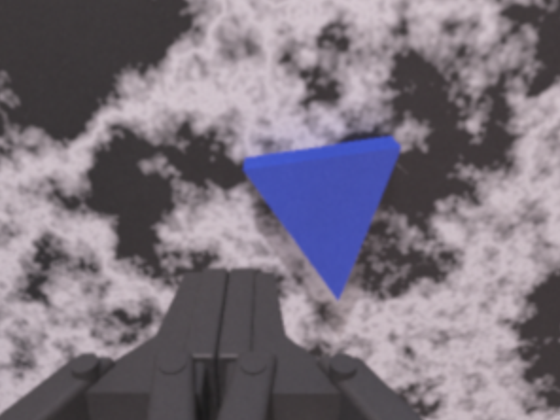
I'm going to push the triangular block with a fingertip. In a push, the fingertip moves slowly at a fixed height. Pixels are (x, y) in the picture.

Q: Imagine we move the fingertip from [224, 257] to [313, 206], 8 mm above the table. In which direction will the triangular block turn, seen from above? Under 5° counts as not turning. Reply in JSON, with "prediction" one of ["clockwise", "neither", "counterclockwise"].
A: {"prediction": "neither"}
